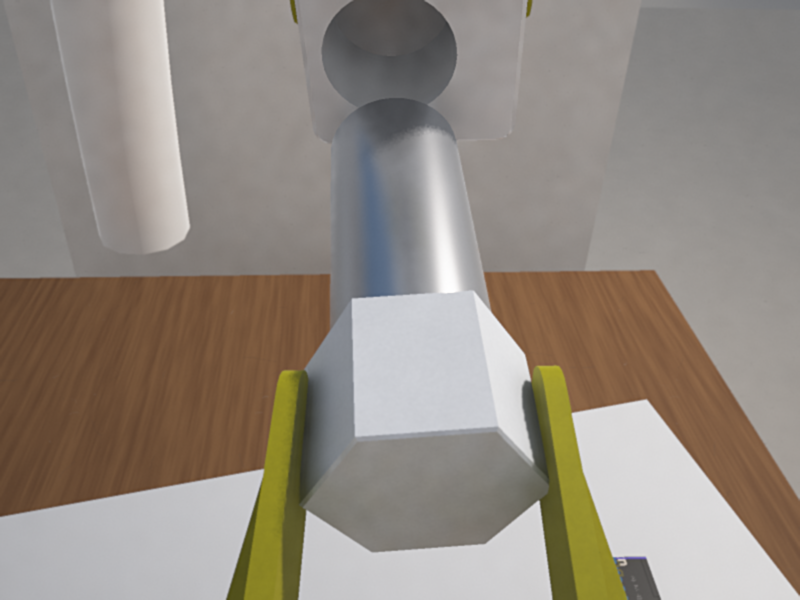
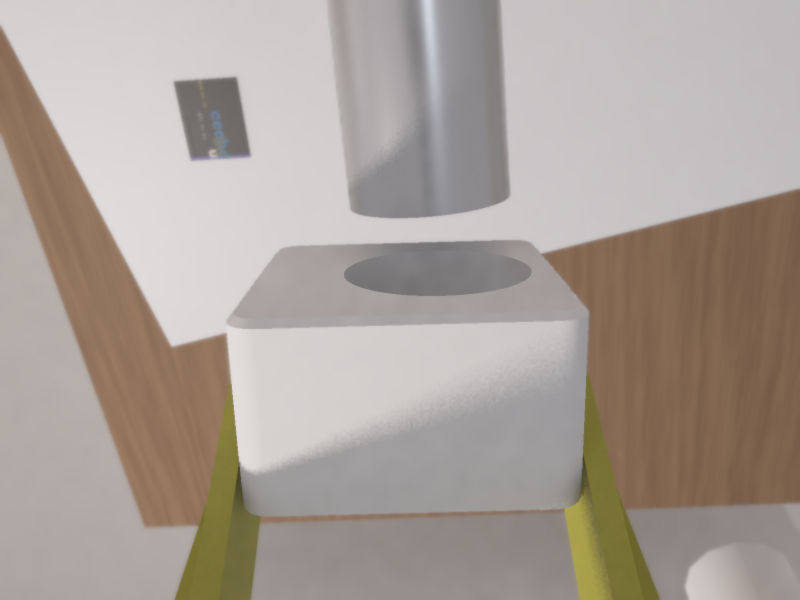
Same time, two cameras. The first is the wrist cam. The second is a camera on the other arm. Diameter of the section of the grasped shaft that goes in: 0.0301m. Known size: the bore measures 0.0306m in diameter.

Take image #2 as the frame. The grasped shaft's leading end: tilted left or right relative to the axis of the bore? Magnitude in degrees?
right, 3.7 deg
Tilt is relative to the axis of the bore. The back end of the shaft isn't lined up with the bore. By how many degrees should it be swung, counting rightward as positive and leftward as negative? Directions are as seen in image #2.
+3.7°
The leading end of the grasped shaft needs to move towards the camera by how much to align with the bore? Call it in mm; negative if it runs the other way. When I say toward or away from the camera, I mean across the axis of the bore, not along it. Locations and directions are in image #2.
20
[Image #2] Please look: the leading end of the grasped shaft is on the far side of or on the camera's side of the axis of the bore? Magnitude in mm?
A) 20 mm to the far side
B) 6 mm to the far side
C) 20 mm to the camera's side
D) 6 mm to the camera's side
A
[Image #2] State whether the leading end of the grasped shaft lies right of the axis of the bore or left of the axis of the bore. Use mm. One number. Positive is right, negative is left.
-1
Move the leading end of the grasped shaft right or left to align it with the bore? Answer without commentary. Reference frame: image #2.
right
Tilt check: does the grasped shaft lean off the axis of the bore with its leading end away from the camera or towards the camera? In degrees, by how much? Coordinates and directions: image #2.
away, 2.6 deg
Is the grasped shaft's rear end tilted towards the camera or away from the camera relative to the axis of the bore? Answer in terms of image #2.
towards
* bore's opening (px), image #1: [389, 57]
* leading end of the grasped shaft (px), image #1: [394, 154]
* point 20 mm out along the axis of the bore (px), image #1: [388, 107]
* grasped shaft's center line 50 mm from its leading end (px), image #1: [408, 304]
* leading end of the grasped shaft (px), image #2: [429, 199]
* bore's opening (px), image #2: [437, 270]
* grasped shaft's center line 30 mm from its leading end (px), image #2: [415, 30]
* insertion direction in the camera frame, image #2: [0.03, 0.96, 0.27]
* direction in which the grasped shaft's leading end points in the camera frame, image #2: [0.09, 0.94, 0.32]
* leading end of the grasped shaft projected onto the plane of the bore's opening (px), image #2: [430, 244]
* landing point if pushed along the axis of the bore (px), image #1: [394, 132]
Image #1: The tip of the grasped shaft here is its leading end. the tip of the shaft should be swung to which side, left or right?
right
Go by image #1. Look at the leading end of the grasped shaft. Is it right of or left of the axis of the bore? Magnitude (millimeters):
right, 1 mm
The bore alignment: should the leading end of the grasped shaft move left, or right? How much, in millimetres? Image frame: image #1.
left, 1 mm
